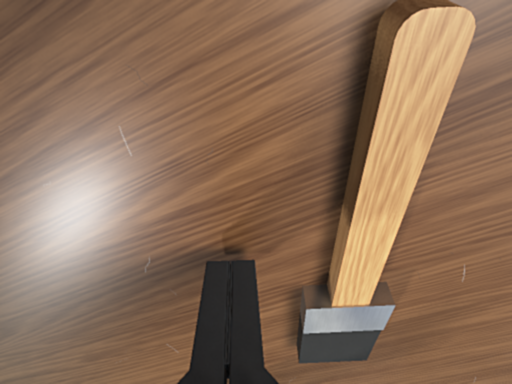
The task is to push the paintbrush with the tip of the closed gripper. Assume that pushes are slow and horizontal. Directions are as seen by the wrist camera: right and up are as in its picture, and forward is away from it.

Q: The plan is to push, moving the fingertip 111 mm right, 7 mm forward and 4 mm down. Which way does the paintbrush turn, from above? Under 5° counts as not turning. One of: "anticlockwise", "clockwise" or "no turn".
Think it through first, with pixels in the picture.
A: The push goes from [231, 270] to [475, 273].
In the picture, it goes mostly right.
The center of mass is at [350, 285]. Projected to the push's height, it's at [351, 289].
The push's line passes above the center of mass.
Pushing right, above the center of mass, turns it clockwise.
Answer: clockwise
